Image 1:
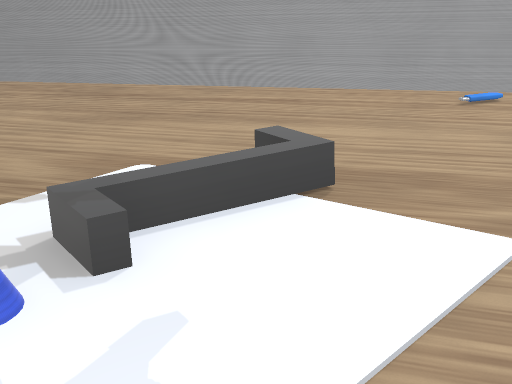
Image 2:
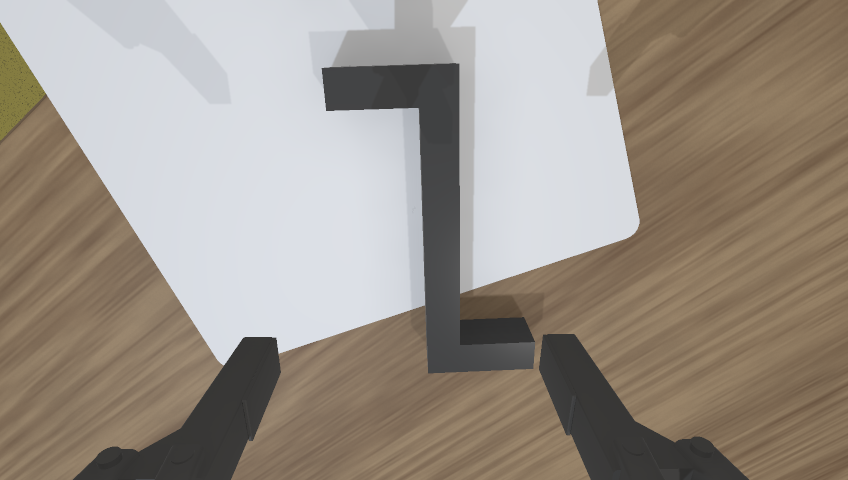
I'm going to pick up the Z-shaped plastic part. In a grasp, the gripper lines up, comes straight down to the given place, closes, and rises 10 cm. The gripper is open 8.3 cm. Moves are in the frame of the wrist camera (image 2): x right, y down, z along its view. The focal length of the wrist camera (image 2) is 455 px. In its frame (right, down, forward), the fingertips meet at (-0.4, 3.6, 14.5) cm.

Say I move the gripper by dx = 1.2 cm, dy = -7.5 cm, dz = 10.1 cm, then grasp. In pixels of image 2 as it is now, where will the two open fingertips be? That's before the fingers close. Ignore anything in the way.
(361, 168) and (515, 168)

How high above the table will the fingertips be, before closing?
0.5 cm

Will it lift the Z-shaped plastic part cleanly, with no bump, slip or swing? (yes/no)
yes
